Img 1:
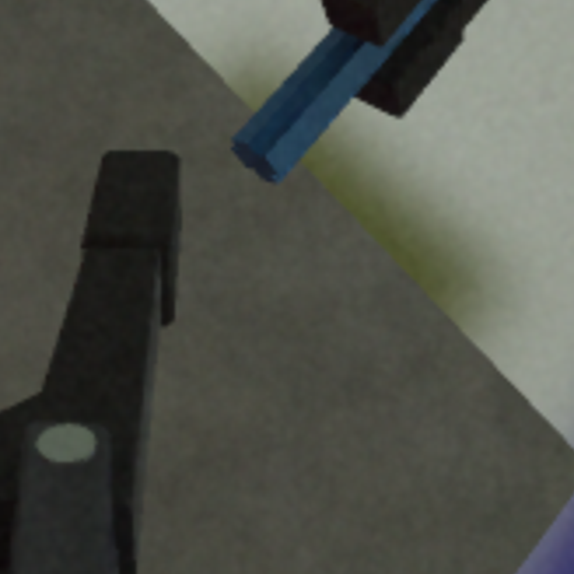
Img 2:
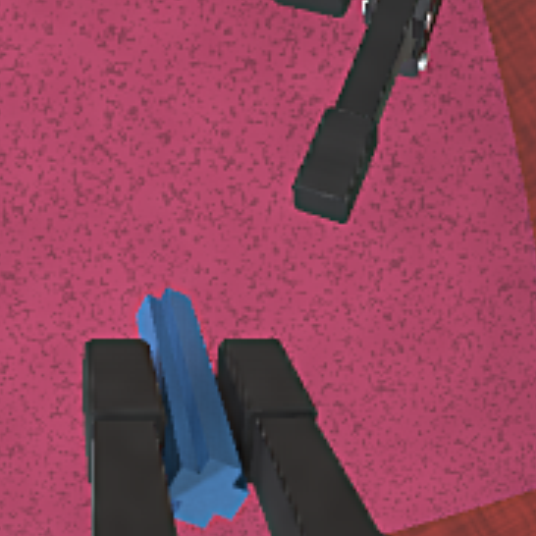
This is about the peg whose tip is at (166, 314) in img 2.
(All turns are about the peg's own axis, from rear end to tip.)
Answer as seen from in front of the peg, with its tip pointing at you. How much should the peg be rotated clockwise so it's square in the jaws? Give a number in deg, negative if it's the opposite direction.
24
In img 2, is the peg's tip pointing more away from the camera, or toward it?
Away
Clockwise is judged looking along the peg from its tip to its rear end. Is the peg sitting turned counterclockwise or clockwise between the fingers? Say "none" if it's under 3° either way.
Counterclockwise
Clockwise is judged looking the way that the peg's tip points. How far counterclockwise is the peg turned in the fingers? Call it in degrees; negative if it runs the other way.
-24
